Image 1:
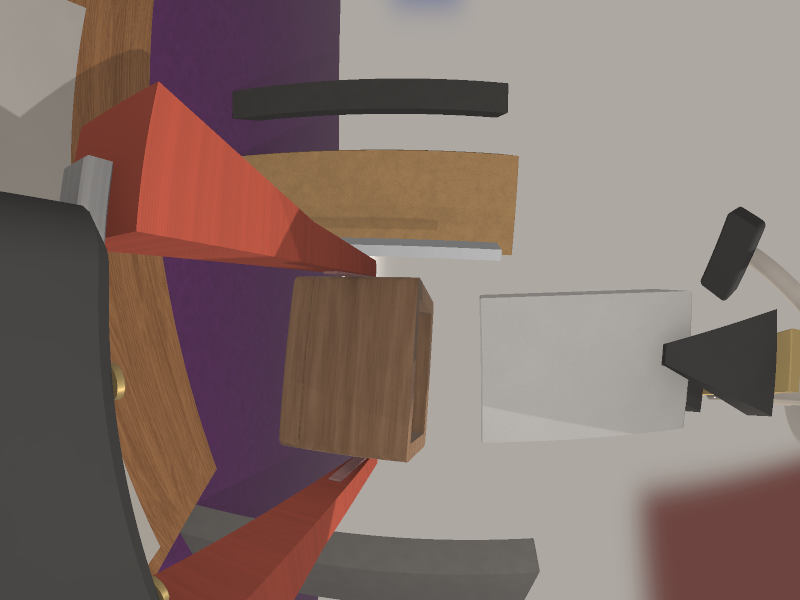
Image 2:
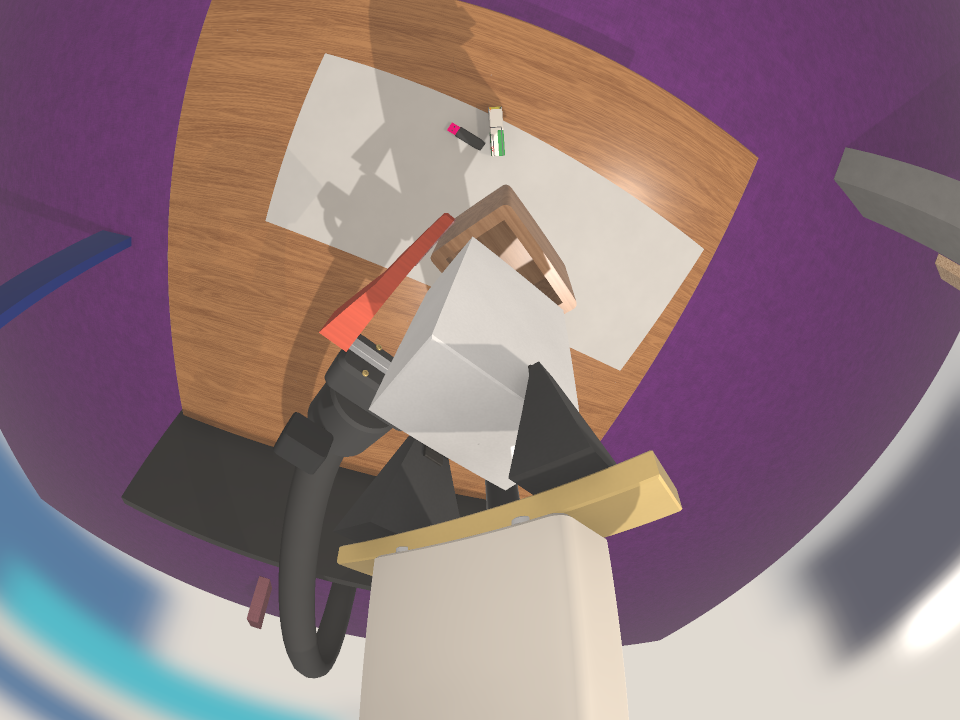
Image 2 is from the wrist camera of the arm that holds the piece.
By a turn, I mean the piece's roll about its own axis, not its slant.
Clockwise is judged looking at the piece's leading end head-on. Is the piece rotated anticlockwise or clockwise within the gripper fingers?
Clockwise
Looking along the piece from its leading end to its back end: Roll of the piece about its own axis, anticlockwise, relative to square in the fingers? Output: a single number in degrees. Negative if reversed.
-15
